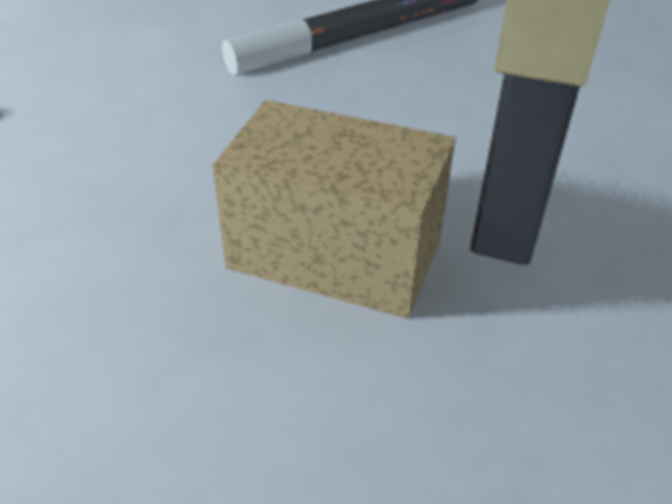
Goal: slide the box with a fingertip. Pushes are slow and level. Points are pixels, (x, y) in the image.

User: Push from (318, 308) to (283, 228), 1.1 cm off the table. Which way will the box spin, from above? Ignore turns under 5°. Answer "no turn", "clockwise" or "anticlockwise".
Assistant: clockwise
